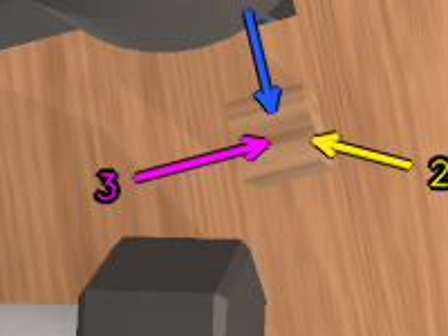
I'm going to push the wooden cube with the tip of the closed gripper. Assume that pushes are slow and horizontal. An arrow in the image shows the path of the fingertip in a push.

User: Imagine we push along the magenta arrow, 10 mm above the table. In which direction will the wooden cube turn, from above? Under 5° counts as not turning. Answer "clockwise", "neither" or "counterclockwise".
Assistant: neither
